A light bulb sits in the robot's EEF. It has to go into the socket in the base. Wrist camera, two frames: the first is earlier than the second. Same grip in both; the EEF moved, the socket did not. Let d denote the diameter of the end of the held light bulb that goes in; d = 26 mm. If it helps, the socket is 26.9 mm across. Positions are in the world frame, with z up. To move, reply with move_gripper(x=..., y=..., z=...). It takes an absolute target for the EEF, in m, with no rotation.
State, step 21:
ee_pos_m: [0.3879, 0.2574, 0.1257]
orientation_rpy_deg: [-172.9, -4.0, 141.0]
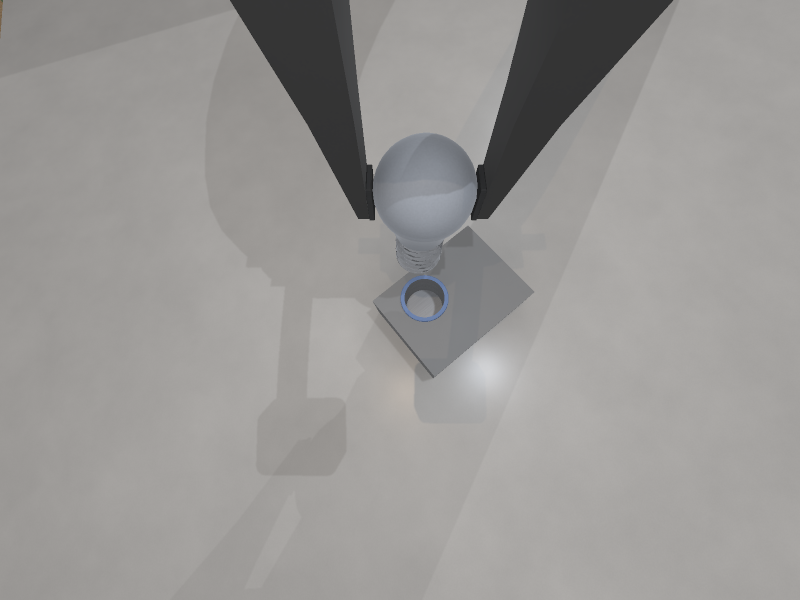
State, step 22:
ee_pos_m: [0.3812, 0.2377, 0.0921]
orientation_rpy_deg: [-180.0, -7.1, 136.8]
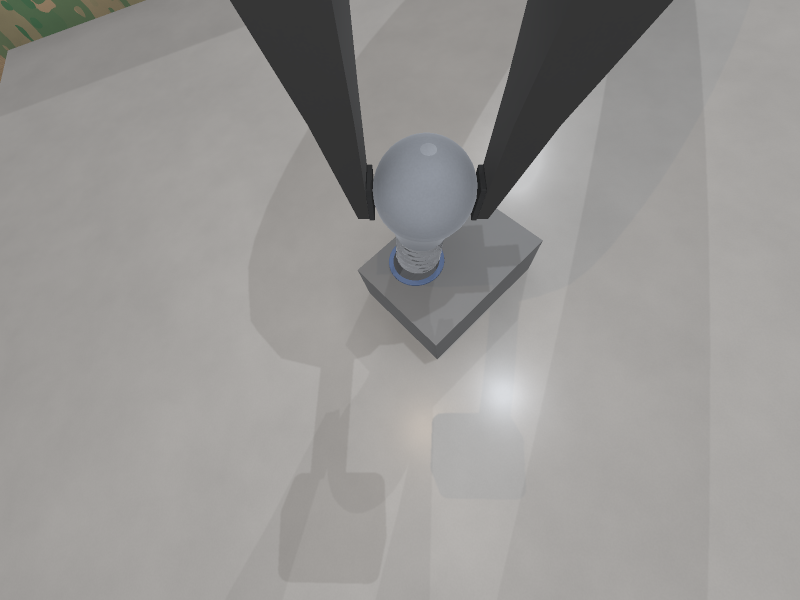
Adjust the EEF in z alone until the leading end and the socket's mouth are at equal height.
move_gripper(x=0.3812, y=0.2377, z=0.0905)

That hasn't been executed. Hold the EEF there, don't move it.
move_gripper(x=0.3812, y=0.2377, z=0.0921)

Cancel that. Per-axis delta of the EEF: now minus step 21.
[-0.0067, -0.0197, -0.0336]
